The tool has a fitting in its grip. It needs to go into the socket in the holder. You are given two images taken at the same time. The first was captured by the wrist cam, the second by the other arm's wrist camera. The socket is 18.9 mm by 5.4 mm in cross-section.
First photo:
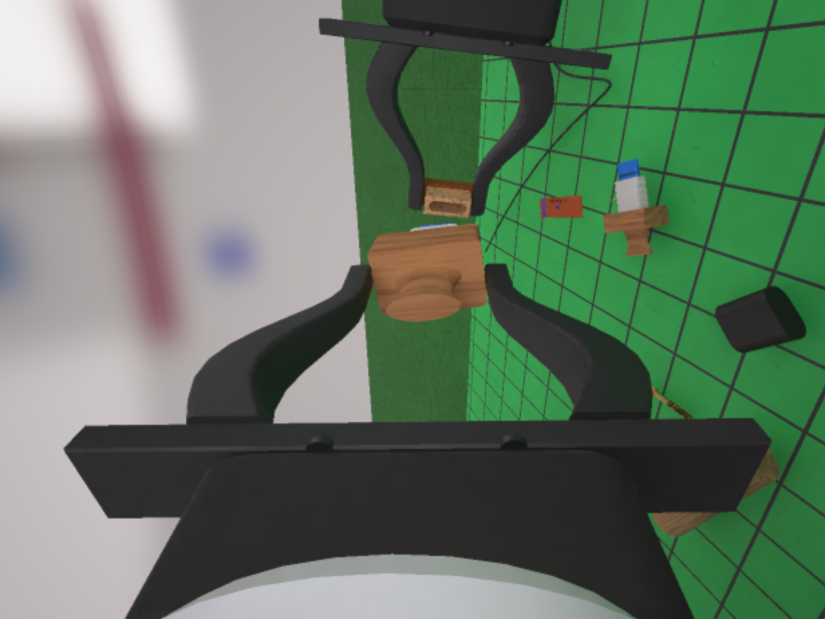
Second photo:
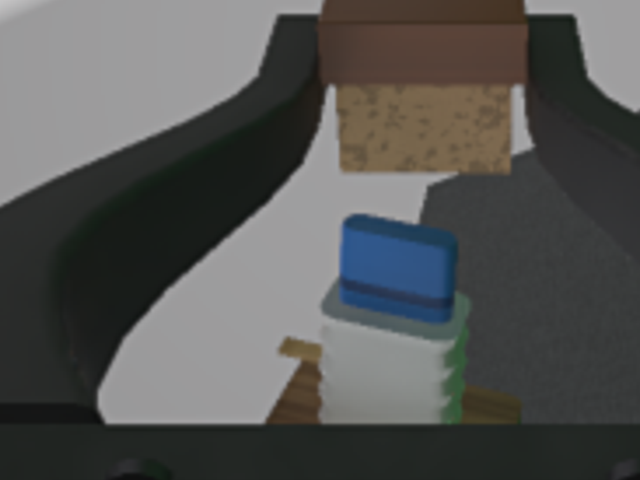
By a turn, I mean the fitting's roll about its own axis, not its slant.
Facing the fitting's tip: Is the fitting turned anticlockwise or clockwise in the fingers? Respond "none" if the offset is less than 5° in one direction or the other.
clockwise
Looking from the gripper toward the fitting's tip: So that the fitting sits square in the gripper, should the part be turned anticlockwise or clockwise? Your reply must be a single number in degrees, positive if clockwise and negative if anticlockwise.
8
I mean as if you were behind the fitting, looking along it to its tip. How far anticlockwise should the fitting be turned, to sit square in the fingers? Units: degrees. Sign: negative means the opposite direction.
-8
